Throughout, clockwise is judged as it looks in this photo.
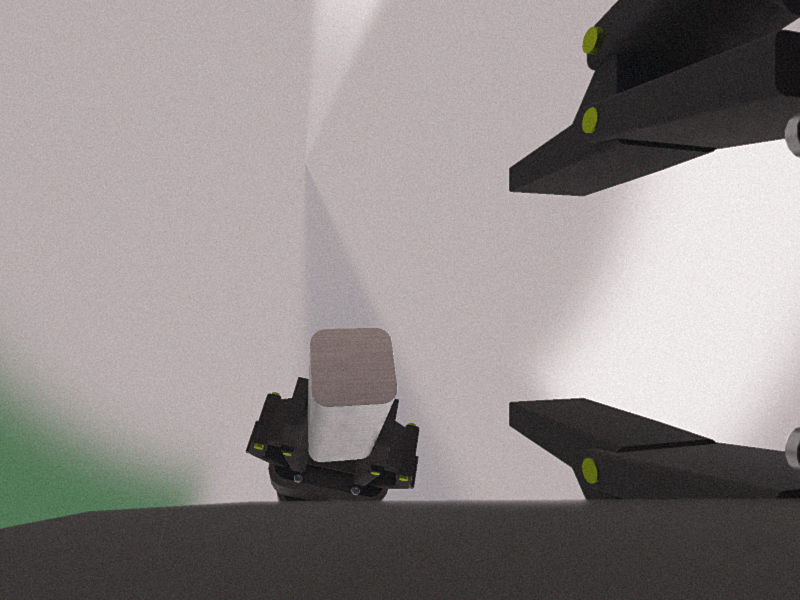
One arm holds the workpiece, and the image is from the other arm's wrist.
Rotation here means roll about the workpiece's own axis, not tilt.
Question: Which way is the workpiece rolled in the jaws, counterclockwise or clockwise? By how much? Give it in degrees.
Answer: counterclockwise, 17°
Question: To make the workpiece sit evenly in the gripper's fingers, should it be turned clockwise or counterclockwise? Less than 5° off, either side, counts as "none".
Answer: clockwise
